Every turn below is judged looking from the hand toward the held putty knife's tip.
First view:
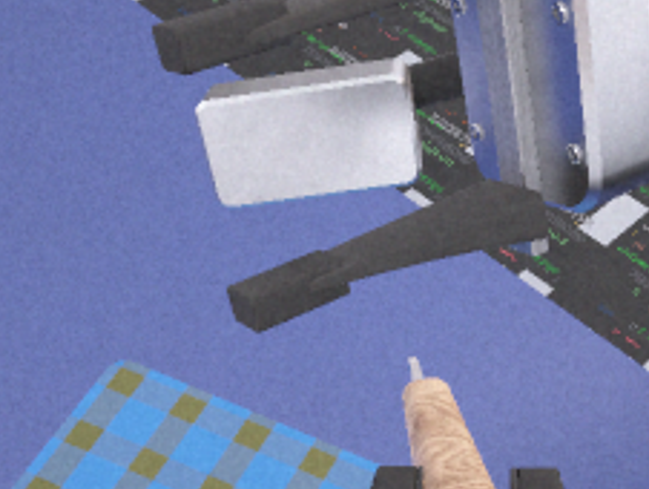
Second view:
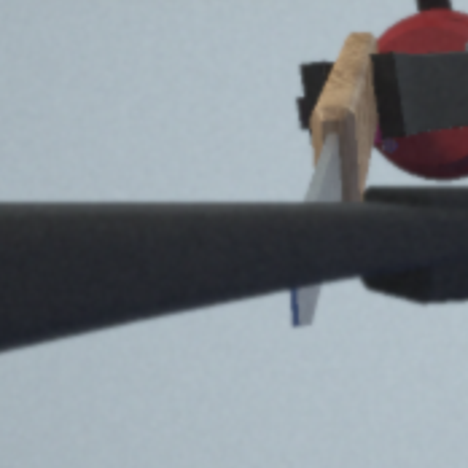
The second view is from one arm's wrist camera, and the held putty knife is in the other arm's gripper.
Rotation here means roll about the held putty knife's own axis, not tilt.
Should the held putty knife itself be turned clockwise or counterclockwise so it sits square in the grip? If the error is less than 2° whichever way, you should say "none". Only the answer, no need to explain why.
Clockwise

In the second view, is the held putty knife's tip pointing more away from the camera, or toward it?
Toward
